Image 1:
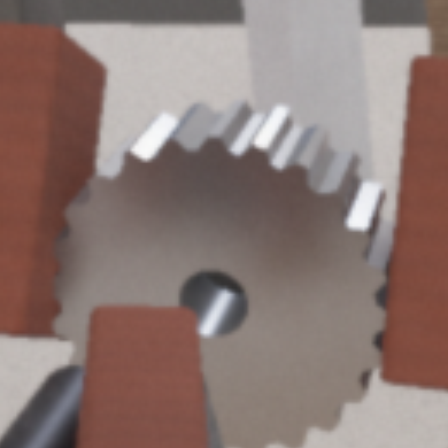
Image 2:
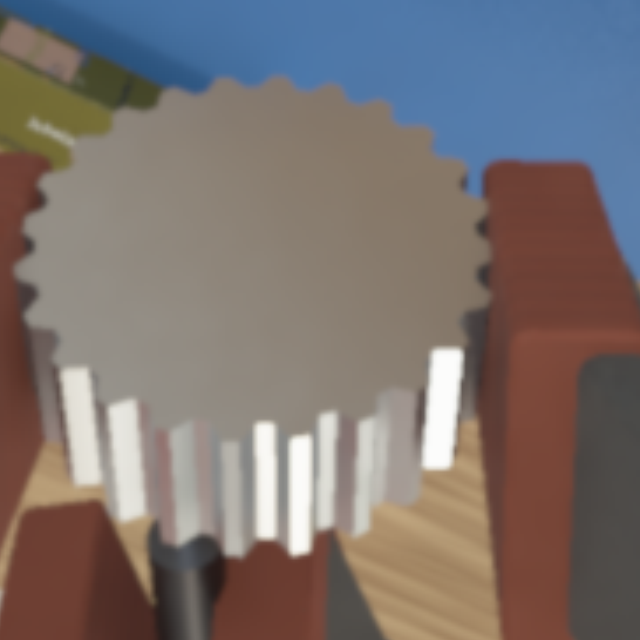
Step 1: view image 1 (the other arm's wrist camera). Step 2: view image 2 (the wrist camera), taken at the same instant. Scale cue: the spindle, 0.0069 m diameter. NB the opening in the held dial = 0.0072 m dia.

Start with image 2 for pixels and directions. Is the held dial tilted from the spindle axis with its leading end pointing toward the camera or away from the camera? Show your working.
If it were straight, the held dial would be seen about 43° from end-on
It's seen about 38° from end-on
Its tail end leans 43 - 38 = 5° toward the camera, so its leading end points away from the camera
So: away
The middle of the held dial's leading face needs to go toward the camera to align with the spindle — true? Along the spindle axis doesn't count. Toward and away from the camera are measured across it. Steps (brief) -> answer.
Image 2: leading end at [259, 352], spindle at [184, 525]
Image 1: leading end at [213, 303], spindle at [81, 395]
Let g be the gap along the axis, d the offset away from image 2's camera, and s the offset to the right in image 2
s ≈ 7.2 mm
In image 2 it looks 12.0 mm out along the axis: 0.61 g + 0.79 d - 0.03 s = 12.0
In image 1 it looks 15.2 mm out along the axis: 0.45 g - 0.83 d + 0.33 s = 15.2
Solving: g = 23.5 mm, d = -2.7 mm
So: no
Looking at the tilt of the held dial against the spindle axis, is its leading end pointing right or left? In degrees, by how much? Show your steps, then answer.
Leading end at [259, 352]
10 mm back along its center line: [258, 266]
If it were straight, that would be at [255, 259]
The difference has a component of 2.3 px right
At about 13.28 px/mm, that's 2.3 / 13.28 = 0.2 mm
Its tail end leans asin(0.2 / 10) = 1° that way, so its leading end points left
So: left, 1°
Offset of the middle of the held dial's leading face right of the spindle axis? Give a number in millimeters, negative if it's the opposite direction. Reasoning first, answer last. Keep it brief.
Leading end at [259, 352], spindle at [184, 525]
Gap along the axis ≈ 23.5 mm
Pushed straight on, it lands at [267, 541]
Its miss has a component of 82.3 px right
Scale that way ≈ 11.51 px/mm
Offset = 82.3 / 11.51 = 7.2 mm
So: +7.2
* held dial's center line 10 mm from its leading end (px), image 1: [233, 266]
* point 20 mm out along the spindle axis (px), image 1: [133, 320]
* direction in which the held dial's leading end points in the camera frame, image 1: [-0.28, 0.27, -0.92]
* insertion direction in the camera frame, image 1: [-0.25, 0.21, -0.95]
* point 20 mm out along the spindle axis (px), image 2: [170, 366]
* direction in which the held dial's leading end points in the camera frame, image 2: [-0.03, 0.79, 0.61]
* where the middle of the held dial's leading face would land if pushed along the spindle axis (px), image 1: [164, 390]
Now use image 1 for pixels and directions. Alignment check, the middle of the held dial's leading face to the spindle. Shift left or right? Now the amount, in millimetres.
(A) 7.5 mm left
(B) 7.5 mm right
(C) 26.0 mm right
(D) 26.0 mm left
A
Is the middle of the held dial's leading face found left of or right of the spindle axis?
right
